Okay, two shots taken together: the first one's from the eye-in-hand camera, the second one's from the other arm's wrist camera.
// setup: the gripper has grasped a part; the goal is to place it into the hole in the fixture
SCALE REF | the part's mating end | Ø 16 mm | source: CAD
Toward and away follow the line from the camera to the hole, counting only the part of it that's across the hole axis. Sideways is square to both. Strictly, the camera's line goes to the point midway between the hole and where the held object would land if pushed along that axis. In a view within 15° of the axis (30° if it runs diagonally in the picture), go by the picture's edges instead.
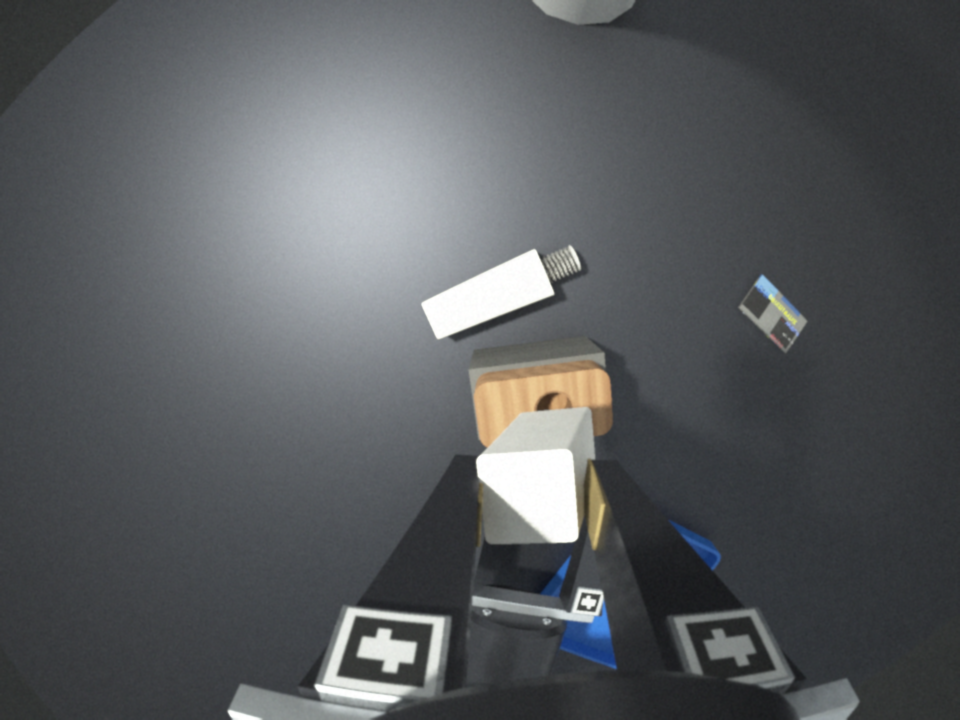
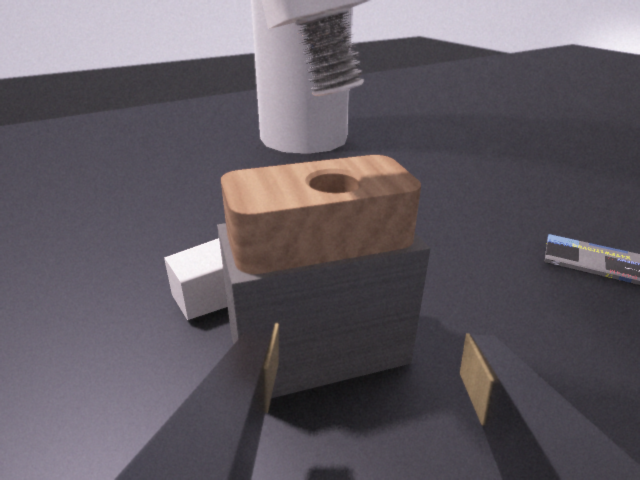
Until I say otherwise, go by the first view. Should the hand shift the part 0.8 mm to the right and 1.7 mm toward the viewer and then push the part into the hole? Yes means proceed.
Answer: No. Swing the part's tail end 8 deg to the right and 14 deg away from the viewer, pivoting on its tip. Then make that move, and guide it straight in.
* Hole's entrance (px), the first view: (554, 410)
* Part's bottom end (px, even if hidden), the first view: (562, 437)
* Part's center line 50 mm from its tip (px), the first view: (547, 463)
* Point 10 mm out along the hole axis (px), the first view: (557, 417)
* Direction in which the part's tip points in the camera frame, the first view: [0.25, -0.01, 0.97]
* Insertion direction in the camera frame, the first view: [0.03, -0.20, 0.98]
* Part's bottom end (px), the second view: (338, 89)
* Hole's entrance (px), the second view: (334, 180)
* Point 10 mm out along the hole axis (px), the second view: (335, 151)
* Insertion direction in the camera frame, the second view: [-0.01, 0.85, 0.53]
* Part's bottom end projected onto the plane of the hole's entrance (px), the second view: (335, 182)
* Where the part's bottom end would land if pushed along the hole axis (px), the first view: (554, 414)

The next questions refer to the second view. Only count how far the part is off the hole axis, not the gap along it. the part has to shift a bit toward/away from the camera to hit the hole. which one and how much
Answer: away, 1.9 mm

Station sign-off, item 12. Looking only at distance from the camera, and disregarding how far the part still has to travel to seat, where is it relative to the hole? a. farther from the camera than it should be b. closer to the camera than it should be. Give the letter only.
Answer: b
